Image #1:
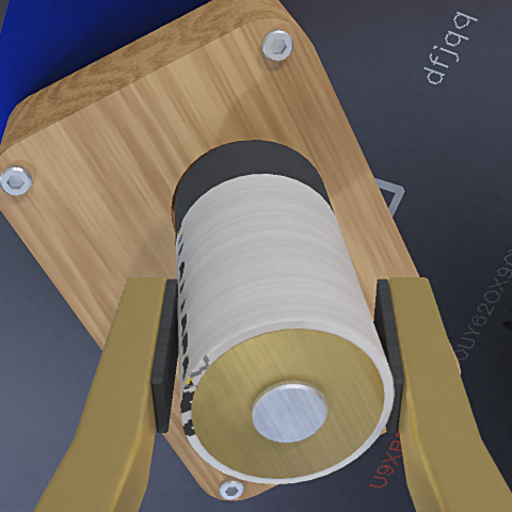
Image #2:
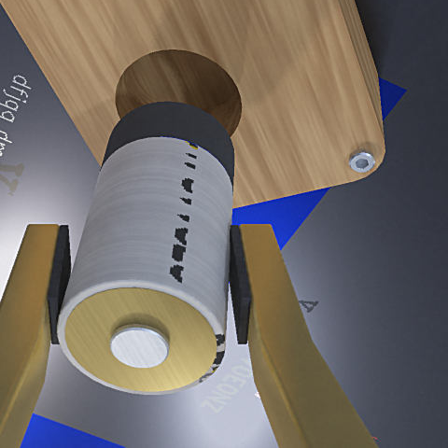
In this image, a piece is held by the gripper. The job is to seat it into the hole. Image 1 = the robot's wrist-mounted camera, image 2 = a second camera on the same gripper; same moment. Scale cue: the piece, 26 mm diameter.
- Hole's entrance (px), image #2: [177, 105]
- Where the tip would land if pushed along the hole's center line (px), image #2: [178, 125]
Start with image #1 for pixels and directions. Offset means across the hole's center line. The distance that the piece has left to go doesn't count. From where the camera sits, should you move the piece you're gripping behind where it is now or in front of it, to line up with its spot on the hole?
Behind
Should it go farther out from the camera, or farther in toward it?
Farther out from the camera, 4.9 mm.
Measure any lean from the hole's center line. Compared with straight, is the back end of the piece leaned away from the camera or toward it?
Away from the camera
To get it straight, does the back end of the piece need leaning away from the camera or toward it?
Toward the camera
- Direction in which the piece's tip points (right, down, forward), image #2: [0.12, -0.61, 0.78]
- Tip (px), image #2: [170, 155]
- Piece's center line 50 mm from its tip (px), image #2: [140, 342]
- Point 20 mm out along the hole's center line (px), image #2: [162, 165]
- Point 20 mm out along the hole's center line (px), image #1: [261, 261]
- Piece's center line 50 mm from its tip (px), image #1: [289, 408]
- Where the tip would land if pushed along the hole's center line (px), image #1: [243, 184]
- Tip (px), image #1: [251, 208]
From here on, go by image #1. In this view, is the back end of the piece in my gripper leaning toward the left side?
Yes
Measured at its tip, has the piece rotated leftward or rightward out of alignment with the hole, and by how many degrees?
Rightward, 4°
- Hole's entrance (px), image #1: [244, 209]
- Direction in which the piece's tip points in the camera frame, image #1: [-0.12, -0.49, 0.86]
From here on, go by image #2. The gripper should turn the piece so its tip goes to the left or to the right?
So the tip goes to the right.
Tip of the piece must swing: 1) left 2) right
2
